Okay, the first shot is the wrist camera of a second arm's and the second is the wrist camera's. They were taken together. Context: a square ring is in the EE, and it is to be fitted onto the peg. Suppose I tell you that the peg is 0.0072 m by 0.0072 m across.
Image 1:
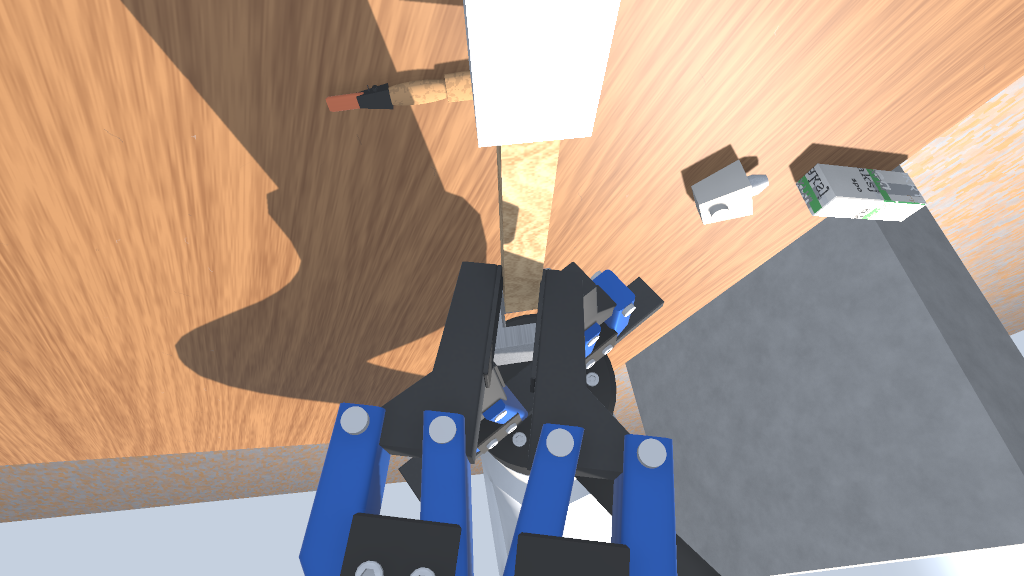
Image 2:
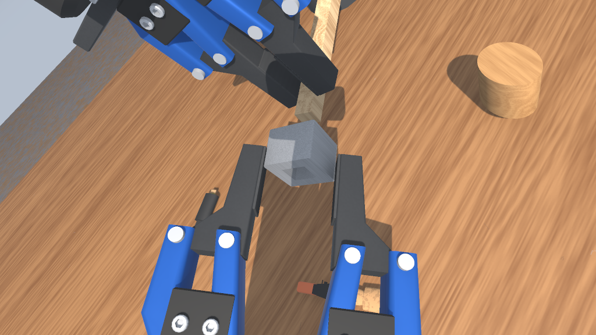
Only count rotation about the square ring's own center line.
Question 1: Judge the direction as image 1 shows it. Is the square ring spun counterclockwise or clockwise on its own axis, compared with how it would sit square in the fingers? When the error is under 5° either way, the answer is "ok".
Clockwise
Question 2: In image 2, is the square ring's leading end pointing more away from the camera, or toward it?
Away
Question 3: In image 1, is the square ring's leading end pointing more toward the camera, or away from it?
Toward
